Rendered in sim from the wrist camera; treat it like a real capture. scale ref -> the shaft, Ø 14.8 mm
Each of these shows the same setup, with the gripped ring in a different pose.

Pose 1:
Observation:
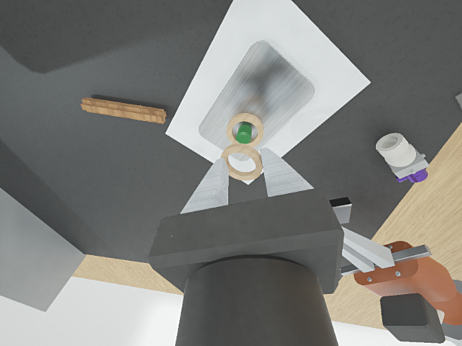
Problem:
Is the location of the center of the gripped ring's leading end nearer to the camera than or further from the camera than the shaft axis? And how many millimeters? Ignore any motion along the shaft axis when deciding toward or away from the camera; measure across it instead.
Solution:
Further, 4 mm
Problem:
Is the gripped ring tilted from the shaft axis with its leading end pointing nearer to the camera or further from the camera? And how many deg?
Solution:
Nearer, 3°
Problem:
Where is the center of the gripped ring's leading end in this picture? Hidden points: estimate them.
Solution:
(242, 160)

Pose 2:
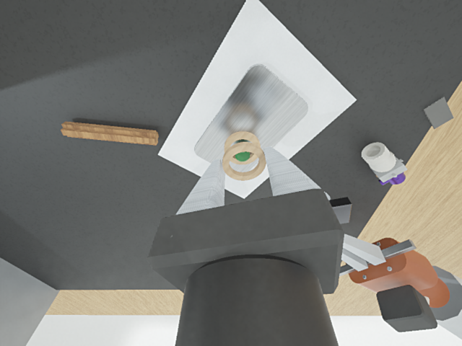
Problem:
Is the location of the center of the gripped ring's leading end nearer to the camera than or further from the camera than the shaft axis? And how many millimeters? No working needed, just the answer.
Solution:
Nearer, 9 mm
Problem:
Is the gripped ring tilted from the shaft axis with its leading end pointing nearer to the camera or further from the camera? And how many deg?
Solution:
Further, 1°
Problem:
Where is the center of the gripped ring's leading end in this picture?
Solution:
(243, 160)

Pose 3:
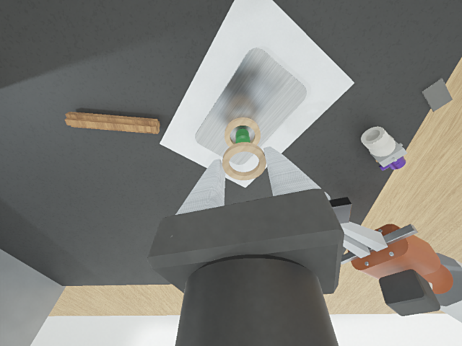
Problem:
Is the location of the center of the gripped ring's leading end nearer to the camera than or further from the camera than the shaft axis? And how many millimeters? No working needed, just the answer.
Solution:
0 mm
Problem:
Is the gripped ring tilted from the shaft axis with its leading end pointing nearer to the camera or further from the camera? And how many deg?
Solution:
0°
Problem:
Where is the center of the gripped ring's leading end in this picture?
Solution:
(243, 160)

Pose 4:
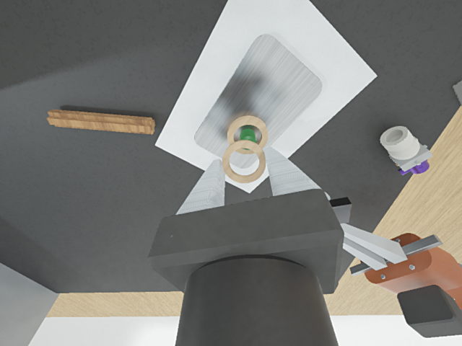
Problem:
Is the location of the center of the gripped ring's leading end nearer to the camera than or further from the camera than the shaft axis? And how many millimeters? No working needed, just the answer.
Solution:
Further, 11 mm
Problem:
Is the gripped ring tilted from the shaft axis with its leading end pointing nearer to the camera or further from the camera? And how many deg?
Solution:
Further, 20°
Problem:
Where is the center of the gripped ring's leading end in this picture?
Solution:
(244, 161)

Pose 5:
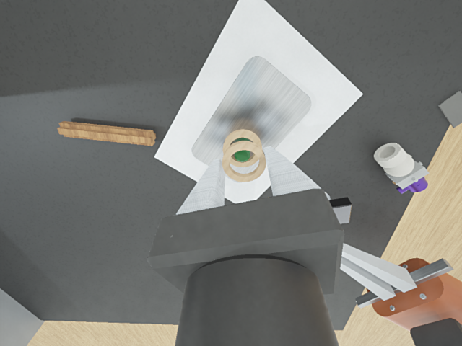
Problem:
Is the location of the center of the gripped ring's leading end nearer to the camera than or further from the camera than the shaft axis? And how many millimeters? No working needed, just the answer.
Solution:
Further, 1 mm
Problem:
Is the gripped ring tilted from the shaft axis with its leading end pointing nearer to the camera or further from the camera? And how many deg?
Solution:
0°
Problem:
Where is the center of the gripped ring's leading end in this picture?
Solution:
(244, 160)
